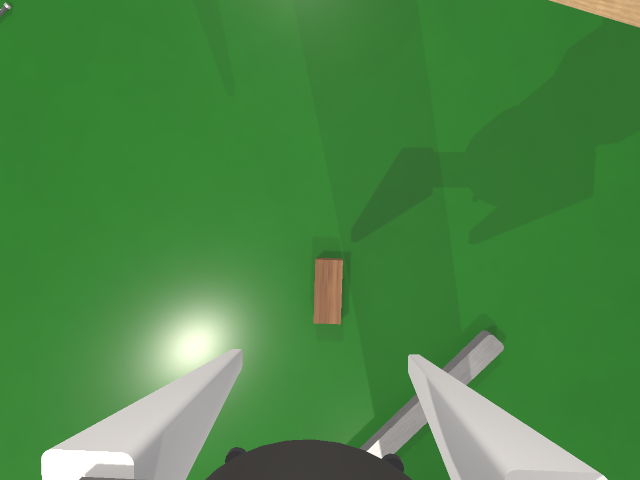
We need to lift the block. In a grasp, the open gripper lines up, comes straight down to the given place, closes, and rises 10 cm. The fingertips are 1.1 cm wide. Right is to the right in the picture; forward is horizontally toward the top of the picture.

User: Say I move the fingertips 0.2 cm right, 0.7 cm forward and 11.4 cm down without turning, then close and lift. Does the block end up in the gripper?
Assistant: Yes
